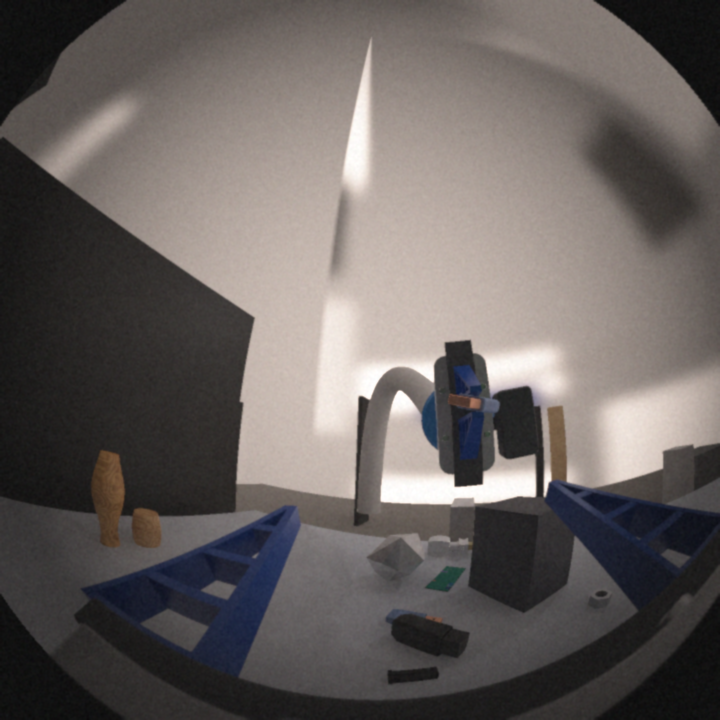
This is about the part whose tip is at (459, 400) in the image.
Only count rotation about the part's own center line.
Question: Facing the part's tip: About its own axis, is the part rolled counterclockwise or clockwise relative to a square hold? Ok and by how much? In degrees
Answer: 18° clockwise
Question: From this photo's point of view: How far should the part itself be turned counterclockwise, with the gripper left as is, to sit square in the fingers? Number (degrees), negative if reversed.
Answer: 18
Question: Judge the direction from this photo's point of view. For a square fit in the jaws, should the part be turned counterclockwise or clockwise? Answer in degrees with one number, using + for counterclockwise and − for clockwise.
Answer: 18
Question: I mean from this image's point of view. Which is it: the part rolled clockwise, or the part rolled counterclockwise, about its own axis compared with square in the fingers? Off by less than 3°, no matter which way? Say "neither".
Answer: clockwise
